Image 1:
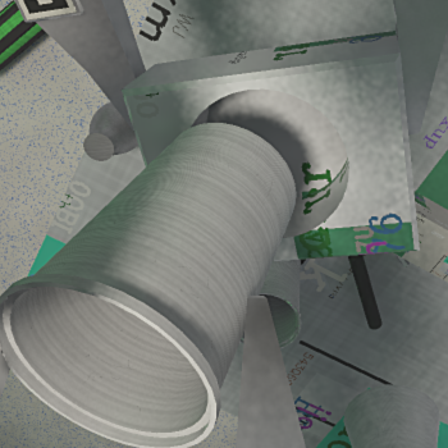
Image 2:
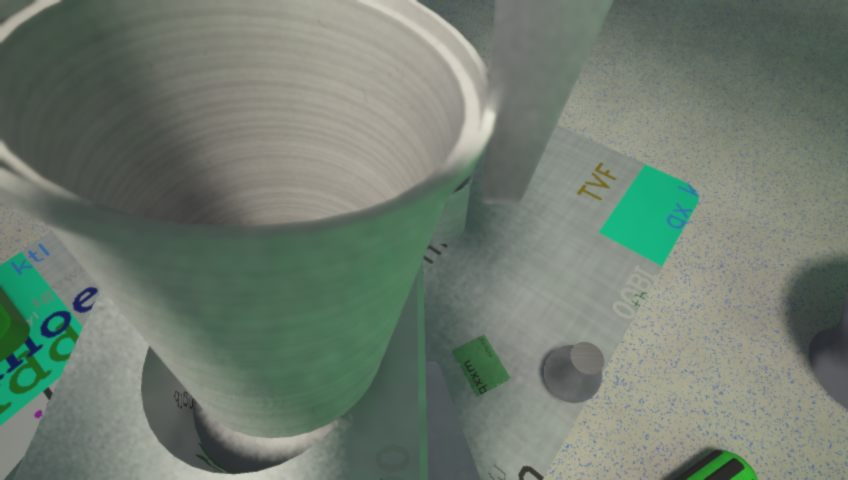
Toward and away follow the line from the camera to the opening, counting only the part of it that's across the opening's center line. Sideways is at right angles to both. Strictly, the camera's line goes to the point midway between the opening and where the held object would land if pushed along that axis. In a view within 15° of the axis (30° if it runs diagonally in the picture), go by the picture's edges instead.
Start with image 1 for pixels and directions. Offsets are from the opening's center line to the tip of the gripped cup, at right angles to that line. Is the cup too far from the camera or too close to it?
Too far from the camera, by 4 mm.
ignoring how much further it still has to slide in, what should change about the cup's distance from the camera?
make it closer
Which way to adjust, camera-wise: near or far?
Near.
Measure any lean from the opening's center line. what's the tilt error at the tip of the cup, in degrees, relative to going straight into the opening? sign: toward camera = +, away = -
+10°
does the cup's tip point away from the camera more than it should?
no
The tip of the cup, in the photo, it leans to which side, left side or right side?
right
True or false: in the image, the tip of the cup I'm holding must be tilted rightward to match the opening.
False
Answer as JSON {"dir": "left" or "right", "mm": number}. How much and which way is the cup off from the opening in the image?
{"dir": "left", "mm": 7}
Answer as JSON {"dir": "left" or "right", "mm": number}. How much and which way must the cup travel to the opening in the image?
{"dir": "right", "mm": 7}
